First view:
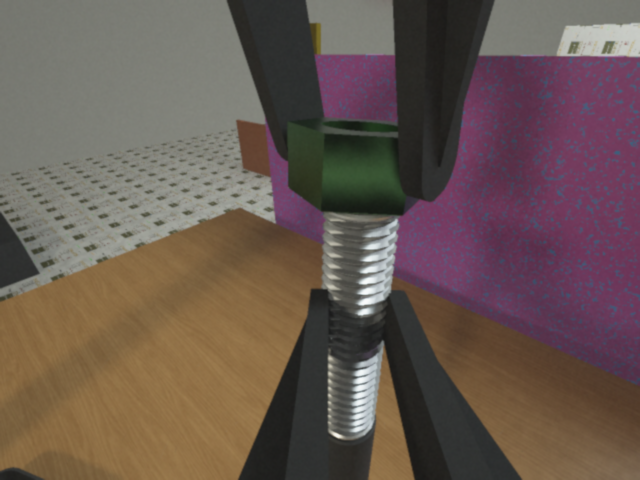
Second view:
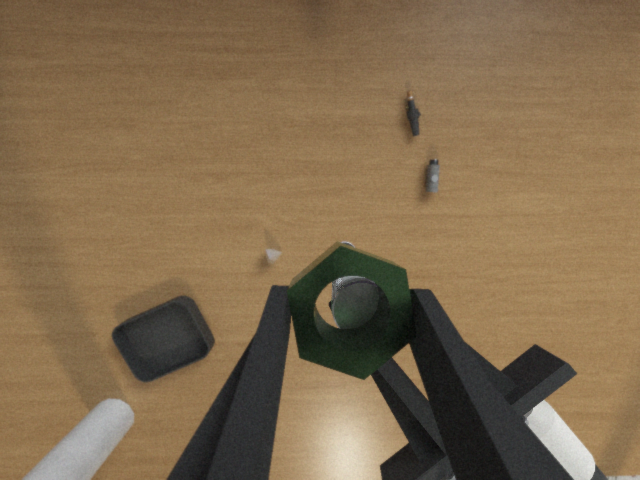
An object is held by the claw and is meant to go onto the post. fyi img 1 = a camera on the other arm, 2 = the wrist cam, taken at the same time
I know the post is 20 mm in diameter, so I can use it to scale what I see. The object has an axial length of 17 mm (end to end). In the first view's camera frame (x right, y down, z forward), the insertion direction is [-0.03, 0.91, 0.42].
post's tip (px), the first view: [361, 202]
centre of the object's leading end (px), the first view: [356, 192]
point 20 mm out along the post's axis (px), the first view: [368, 118]
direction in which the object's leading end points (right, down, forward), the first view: [-0.06, 0.89, 0.45]
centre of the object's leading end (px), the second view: [347, 297]
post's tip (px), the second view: [361, 310]
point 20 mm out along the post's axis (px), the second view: [368, 332]
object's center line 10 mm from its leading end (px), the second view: [350, 306]
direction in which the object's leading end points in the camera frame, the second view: [-0.03, -0.06, 1.00]
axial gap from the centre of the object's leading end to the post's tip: 0.9 mm
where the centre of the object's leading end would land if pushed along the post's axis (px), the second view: [346, 297]
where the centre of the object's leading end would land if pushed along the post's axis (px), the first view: [356, 195]

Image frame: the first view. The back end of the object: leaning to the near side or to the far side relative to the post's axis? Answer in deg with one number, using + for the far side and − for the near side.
-1

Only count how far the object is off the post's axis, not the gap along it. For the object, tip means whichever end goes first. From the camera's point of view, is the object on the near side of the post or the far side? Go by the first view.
The far side.

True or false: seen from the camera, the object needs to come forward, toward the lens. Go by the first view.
True

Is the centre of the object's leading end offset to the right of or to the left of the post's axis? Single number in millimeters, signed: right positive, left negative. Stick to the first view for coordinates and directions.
-1.6

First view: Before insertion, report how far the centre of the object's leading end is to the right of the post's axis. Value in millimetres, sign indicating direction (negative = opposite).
-1.6

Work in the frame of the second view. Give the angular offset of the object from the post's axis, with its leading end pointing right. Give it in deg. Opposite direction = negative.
-2
